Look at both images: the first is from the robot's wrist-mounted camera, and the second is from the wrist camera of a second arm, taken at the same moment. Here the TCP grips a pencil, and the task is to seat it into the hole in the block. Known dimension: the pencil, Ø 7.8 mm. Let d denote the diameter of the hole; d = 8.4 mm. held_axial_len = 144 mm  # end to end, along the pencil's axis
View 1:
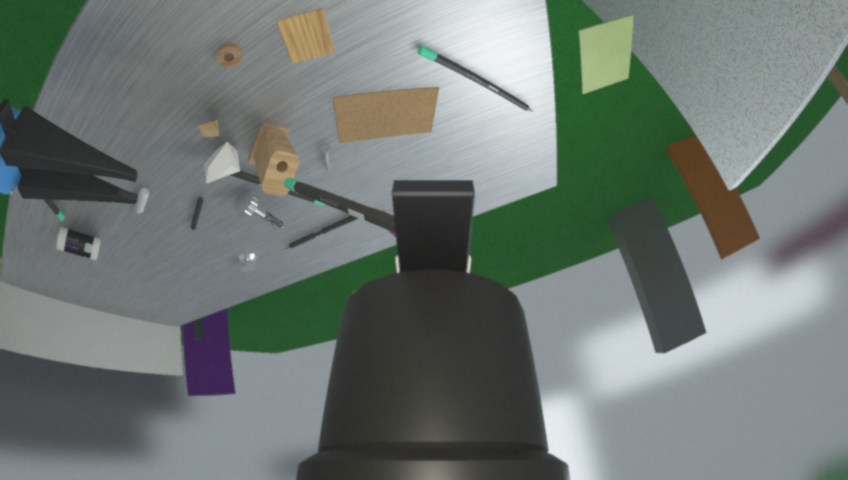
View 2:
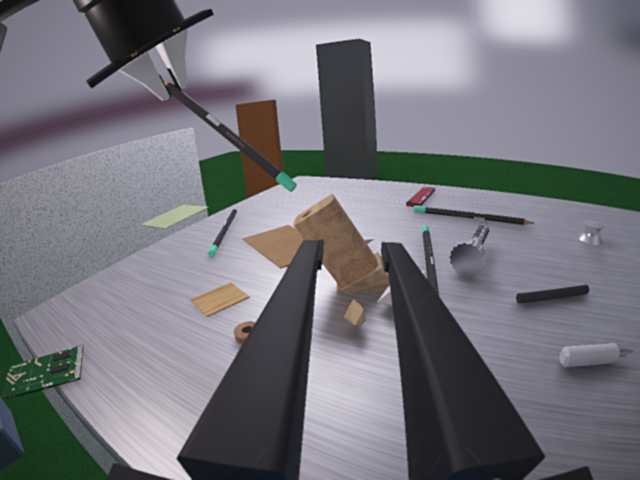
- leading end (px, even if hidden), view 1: (288, 182)
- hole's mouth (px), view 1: (282, 166)
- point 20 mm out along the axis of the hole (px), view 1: (287, 178)
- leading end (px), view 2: (294, 188)
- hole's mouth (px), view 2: (306, 213)
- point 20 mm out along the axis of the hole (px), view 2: (289, 191)
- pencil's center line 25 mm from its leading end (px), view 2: (267, 166)
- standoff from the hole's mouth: 19.3 mm
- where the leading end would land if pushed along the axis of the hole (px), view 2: (310, 210)
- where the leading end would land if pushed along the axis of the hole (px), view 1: (283, 171)

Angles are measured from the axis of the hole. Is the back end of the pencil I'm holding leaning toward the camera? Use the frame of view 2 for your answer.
No.

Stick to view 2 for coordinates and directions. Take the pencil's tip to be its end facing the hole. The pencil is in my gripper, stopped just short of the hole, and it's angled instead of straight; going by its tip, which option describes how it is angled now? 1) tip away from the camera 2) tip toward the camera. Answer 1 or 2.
2

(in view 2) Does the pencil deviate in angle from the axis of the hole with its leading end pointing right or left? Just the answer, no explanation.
right

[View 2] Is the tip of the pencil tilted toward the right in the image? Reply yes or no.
yes

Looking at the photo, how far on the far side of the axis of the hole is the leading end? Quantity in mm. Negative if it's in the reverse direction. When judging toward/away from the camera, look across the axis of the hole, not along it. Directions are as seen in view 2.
+1.1
